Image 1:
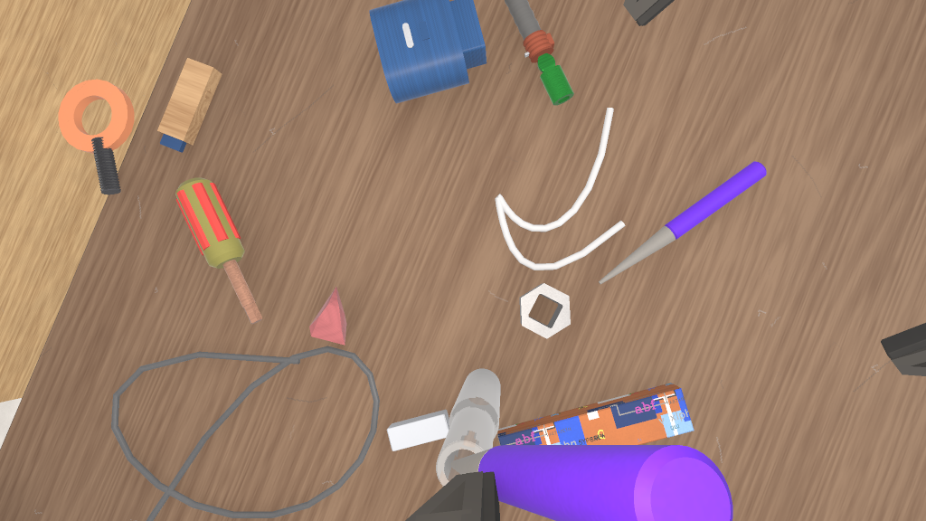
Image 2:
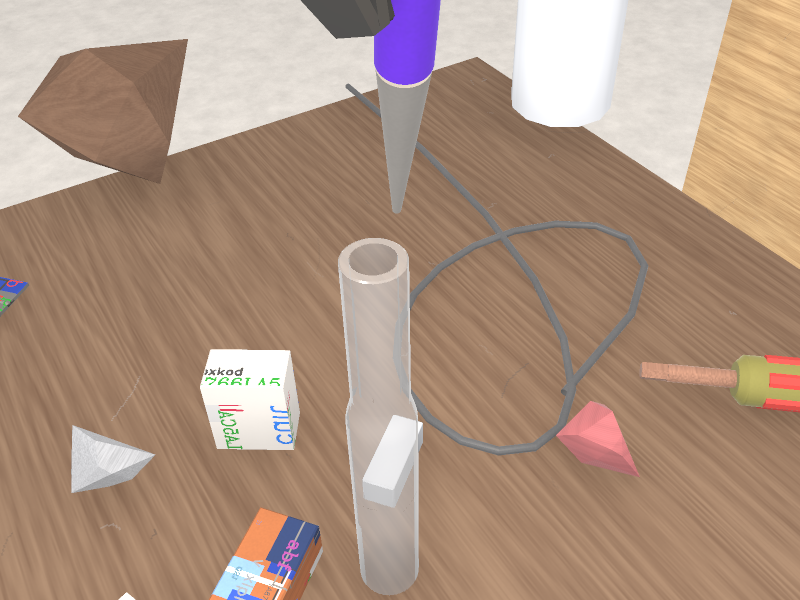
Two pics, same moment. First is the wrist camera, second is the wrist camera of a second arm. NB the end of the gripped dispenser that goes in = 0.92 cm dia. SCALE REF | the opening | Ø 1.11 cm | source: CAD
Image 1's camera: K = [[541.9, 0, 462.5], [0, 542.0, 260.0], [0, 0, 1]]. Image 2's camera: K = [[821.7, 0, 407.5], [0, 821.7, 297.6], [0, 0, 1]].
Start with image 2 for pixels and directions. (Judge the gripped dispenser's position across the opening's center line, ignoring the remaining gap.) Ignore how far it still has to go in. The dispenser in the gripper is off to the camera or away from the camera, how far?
To the camera, 2.7 mm.
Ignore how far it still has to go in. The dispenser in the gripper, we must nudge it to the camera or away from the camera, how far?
Away from the camera, 2.7 mm.
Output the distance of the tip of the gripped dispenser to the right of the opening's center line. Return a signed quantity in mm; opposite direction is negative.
5.4
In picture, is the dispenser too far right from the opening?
Yes
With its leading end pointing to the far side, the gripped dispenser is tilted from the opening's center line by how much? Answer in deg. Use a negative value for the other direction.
23
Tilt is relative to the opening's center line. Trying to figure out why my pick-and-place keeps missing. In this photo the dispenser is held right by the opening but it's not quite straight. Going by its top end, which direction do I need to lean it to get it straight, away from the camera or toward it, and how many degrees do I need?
Away from the camera, 23°
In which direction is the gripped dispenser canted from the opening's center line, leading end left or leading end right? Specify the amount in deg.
Left, 2 deg
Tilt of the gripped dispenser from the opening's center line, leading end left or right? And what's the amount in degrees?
Left, 2 deg
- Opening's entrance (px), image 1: (463, 468)
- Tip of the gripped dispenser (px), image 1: (454, 464)
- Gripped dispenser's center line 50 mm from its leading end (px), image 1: (510, 474)
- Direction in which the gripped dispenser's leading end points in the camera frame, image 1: [-0.21, 0.32, 0.92]
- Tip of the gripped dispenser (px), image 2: (396, 209)
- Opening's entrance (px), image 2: (373, 259)
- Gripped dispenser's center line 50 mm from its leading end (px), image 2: (405, 42)
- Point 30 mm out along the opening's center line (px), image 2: (367, 143)
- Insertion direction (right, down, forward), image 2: [0.01, 0.73, 0.68]
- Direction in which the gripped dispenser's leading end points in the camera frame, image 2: [-0.04, 0.41, 0.91]
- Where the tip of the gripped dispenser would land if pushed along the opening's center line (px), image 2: (398, 266)
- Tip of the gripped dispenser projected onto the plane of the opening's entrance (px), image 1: (459, 447)
